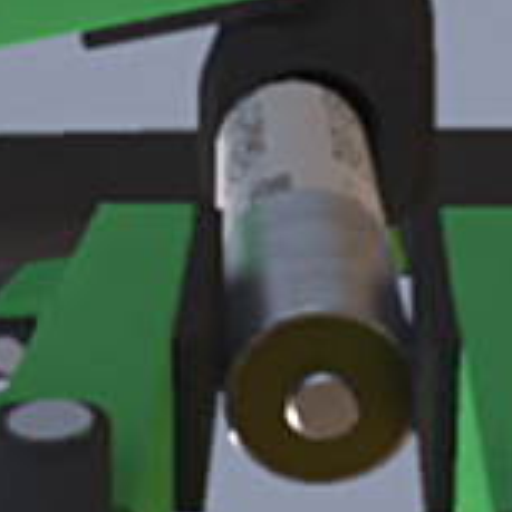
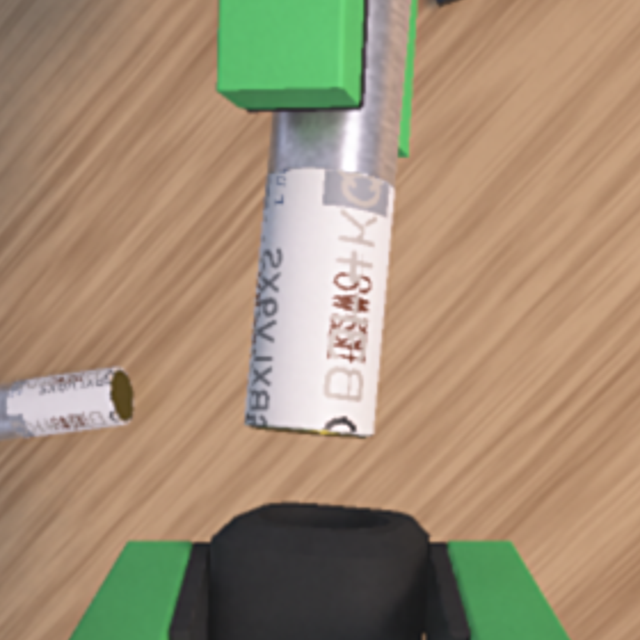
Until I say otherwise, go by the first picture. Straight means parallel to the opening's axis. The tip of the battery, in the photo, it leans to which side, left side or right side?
left

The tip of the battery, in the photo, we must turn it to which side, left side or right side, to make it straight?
right

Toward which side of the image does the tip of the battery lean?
Left

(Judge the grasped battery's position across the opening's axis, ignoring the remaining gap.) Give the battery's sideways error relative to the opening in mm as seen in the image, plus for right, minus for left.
-1.6 mm

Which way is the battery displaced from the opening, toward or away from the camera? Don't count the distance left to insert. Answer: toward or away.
toward

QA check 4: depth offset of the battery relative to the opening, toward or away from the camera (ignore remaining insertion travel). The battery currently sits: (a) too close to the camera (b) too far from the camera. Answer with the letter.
a
